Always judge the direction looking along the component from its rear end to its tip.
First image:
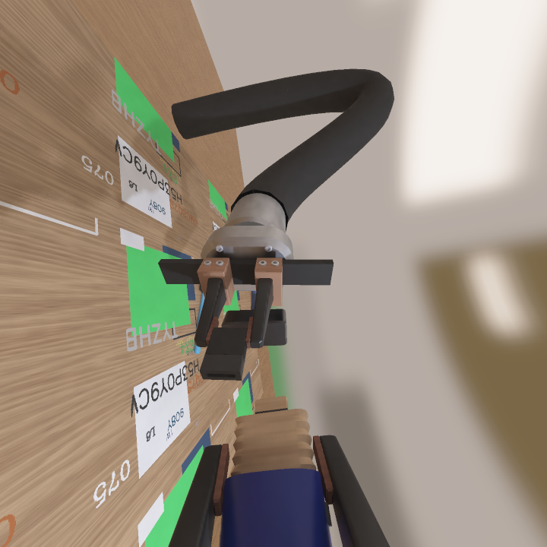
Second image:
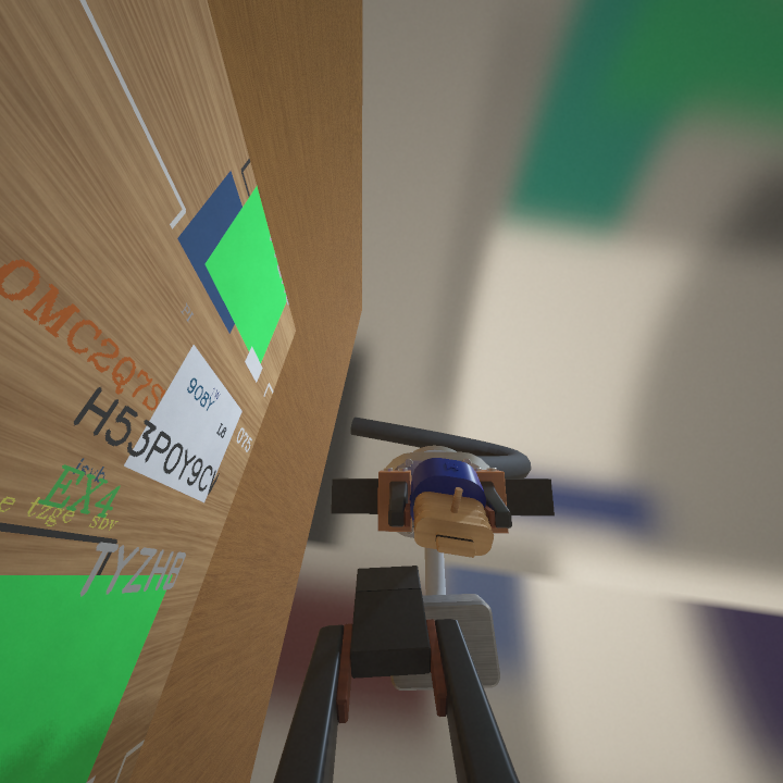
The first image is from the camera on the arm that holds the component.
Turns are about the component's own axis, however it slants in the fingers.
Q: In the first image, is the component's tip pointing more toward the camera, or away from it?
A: away
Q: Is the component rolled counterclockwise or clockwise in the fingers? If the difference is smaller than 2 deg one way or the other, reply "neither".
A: counterclockwise
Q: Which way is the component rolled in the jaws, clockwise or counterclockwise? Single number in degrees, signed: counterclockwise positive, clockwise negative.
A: 10
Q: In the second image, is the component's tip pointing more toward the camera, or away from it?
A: toward
